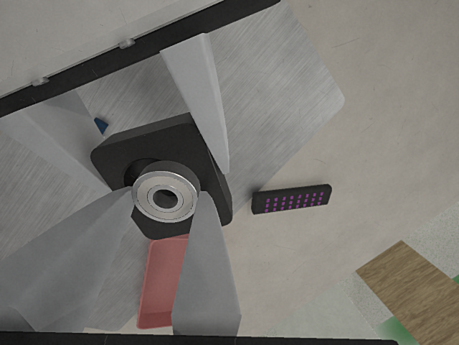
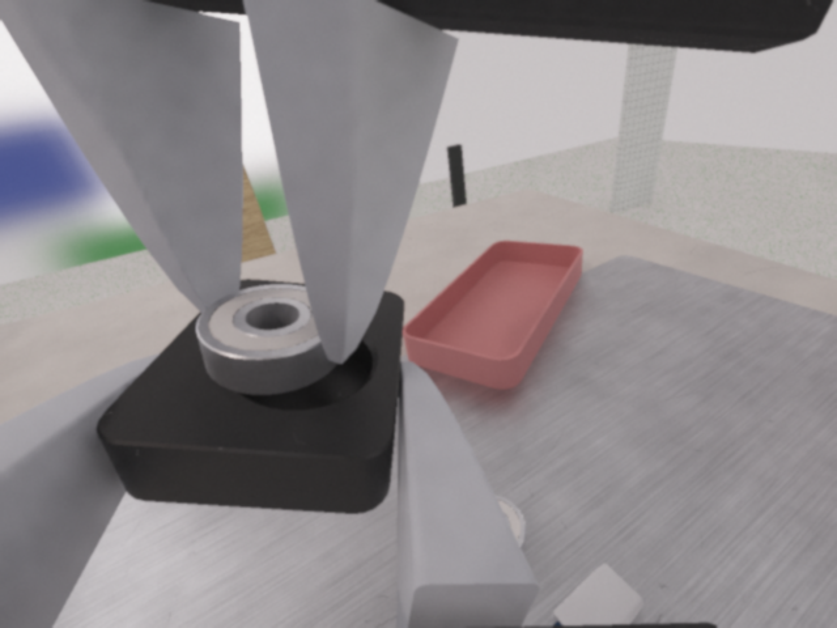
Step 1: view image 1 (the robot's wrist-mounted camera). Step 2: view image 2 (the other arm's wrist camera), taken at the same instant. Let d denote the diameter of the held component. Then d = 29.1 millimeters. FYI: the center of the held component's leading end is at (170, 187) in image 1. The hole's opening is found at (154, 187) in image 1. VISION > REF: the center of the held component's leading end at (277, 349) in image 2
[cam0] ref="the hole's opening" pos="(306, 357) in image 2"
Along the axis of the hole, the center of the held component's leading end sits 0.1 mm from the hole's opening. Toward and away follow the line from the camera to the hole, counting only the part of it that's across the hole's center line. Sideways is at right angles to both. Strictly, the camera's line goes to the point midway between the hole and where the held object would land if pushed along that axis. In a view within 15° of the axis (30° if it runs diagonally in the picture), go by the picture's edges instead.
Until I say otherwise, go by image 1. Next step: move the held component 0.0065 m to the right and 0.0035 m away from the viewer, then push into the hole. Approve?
No. That move goes the wrong way. Move the held component 0.0065 m to the left and 0.0035 m away from the viewer. Then guide it straight in.
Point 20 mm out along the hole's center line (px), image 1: (140, 217)
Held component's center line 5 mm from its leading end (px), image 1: (167, 193)
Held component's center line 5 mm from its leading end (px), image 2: (275, 330)
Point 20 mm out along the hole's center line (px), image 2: (300, 277)
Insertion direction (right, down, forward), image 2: [-0.09, 0.85, 0.52]
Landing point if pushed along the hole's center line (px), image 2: (277, 349)
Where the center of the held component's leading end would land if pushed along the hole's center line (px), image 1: (170, 187)
